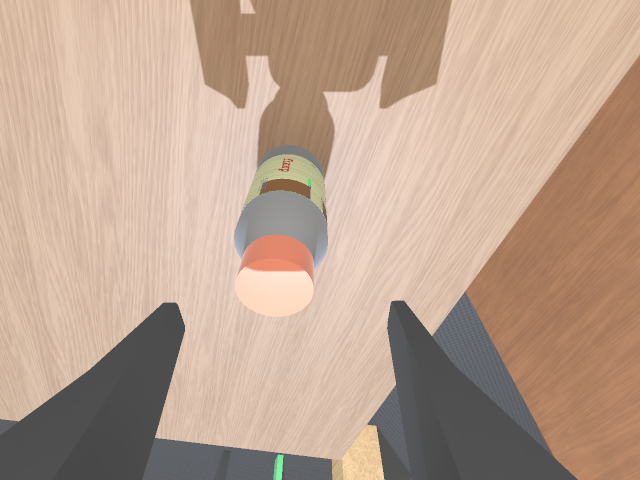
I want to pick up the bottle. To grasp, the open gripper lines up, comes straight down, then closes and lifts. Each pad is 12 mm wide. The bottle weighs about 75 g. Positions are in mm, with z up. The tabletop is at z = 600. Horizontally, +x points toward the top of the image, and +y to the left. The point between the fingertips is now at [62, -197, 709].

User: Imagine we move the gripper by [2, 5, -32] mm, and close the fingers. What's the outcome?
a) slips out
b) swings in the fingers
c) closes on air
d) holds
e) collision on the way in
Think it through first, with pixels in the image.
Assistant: Open fingertips: [195, 252] and [363, 250]
Their height above the table: 78 mm
Way in: clear.
The fingers overlap it by 19 mm from their tips.
Width at the pads: 29 mm
Once gripped, the pads press on it about 25° from head-on.
Weight: about 75 g
Center of mass: [285, 214], 3 mm horizontally from the middle of where it's gripped
The pads can hold that.
Answer: d
